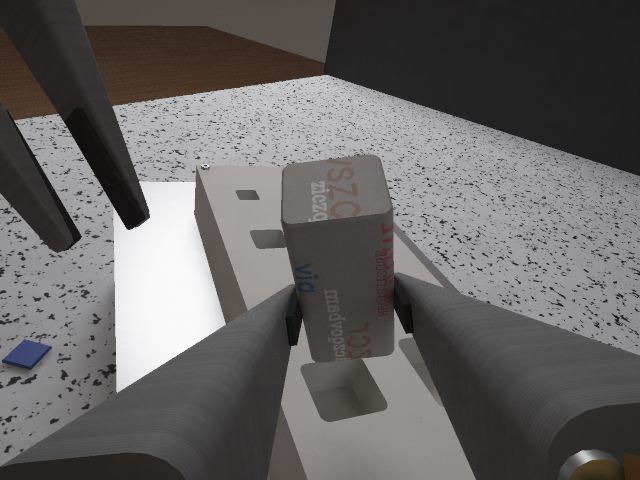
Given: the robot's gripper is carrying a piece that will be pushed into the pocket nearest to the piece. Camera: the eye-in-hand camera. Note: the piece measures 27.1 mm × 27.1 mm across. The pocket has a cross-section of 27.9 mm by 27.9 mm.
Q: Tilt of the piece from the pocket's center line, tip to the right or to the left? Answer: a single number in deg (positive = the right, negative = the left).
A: 13
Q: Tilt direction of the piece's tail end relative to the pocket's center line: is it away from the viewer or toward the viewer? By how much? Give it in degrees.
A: 16 deg toward
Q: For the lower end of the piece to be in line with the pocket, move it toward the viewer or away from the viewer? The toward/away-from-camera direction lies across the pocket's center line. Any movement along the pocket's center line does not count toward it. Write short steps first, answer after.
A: Tip at (349, 326), pocket at (343, 386)
Gap along the axis ≈ 34.1 mm
Pushed straight in, it lands at (330, 393)
Its miss has a component of 10.8 px toward the viewer
Scale that way ≈ 2.01 px/mm
Offset = 10.8 / 2.01 = 5.4 mm
Answer: away
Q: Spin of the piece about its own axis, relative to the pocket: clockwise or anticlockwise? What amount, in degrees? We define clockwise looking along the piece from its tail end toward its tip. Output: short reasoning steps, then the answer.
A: Across its tip, its midline runs from (311, 330) to (387, 322)
Matched to the pocket, that would run from (314, 339) to (383, 312)
So it's rolled about 18° clockwise
Answer: 18 deg clockwise
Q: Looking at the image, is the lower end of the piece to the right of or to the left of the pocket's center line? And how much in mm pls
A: 3.7 mm left
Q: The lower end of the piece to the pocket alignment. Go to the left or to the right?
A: right
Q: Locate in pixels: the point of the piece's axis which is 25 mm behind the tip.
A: (343, 276)
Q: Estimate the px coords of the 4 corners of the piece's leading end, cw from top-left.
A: (310, 301), (382, 293), (393, 354), (313, 362)
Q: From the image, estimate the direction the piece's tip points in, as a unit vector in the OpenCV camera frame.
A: [0.11, 0.73, 0.67]
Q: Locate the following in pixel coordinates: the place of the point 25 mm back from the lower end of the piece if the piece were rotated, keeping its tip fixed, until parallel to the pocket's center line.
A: (366, 266)
